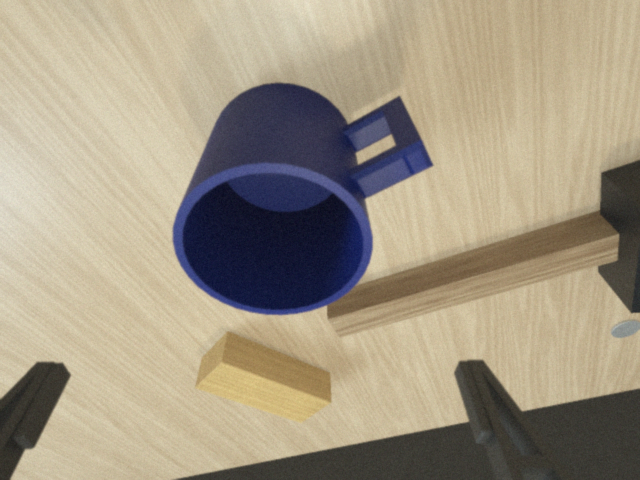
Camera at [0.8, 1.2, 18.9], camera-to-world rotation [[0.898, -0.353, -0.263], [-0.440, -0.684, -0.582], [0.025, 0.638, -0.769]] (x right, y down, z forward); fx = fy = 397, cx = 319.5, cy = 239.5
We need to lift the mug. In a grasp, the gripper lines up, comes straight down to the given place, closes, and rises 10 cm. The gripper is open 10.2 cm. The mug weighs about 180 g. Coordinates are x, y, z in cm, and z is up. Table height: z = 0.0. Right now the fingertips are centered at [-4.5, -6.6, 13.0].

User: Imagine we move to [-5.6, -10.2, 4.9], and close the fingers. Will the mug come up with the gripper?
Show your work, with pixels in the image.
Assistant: Open fingertips: [191, 261] and [403, 262]
Their height above the table: 4.9 cm
Way in: clear.
The fingers overlap it by 2.8 cm from their tips.
They meet a corner or a slope.
That's too steep for friction to hold.
Answer: No.

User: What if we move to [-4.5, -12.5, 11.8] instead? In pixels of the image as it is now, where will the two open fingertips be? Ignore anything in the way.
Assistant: [211, 419] and [482, 417]

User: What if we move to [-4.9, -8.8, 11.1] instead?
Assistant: [137, 354] and [442, 353]
